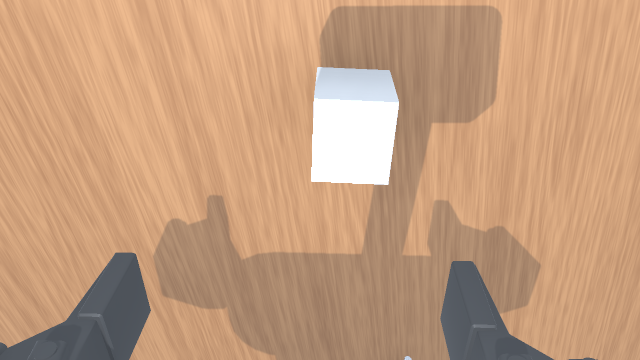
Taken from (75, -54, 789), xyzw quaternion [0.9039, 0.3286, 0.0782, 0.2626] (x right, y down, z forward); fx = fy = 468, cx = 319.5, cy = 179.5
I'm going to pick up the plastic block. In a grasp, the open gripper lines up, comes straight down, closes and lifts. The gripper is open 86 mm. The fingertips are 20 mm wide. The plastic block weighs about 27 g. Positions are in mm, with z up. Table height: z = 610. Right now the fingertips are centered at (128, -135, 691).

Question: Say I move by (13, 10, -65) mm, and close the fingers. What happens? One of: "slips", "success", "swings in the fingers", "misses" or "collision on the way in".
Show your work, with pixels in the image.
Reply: Open fingertips: (239, 170) and (453, 174)
Their height above the table: 16 mm
Way in: clear.
The fingers overlap it by 16 mm from their tips.
Width at the pads: 28 mm
Once gripped, the pads press on it head-on.
Weight: about 27 g
Center of mass: (351, 124), 15 mm horizontally from the middle of where it's gripped
The pads can hold that.
Answer: success
